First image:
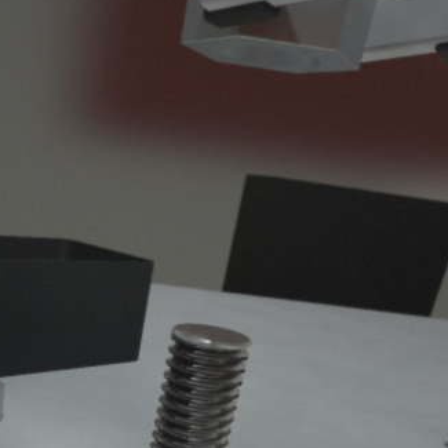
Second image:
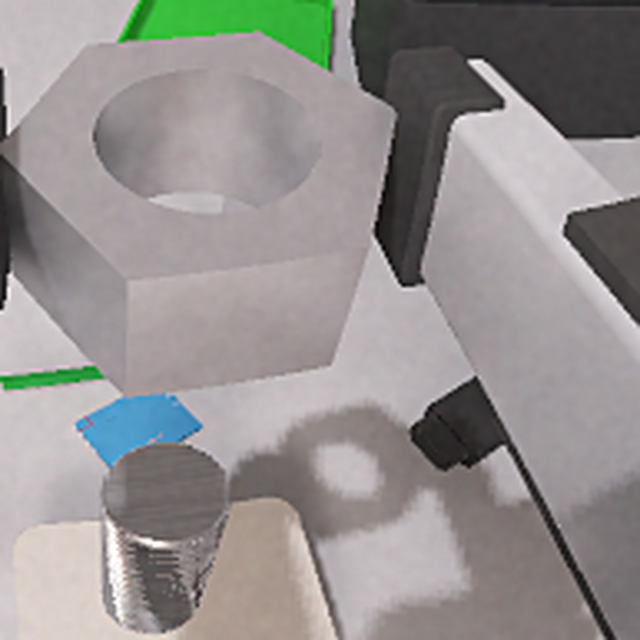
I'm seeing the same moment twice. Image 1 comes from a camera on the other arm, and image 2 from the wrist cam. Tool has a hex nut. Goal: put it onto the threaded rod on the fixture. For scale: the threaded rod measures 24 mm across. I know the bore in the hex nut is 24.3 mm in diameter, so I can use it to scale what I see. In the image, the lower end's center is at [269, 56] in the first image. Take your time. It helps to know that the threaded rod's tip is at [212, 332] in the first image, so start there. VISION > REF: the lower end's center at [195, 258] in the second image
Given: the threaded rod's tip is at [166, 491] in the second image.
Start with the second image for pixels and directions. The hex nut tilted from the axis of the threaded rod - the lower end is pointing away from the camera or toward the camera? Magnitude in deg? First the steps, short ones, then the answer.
If it were straight, the hex nut would be seen about 42° from end-on
It's seen about 42° from end-on
Its back end leans 42 - 42 = 0°
Answer: 0°
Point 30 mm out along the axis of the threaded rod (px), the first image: [235, 223]
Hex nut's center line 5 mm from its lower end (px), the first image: [274, 33]
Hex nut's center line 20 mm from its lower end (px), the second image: [207, 136]
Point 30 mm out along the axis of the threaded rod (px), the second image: [177, 414]
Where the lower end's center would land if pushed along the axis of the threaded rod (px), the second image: [166, 490]
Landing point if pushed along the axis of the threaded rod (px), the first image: [211, 332]
